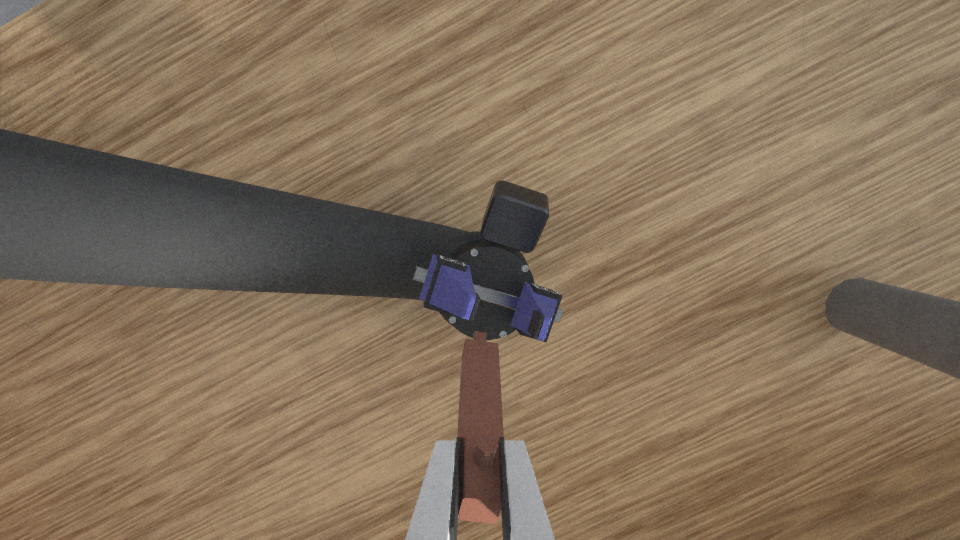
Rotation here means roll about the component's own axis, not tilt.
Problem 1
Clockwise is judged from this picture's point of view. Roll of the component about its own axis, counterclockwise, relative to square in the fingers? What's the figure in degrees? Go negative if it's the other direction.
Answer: -10.5
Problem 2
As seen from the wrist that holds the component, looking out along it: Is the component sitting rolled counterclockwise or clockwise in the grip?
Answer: clockwise
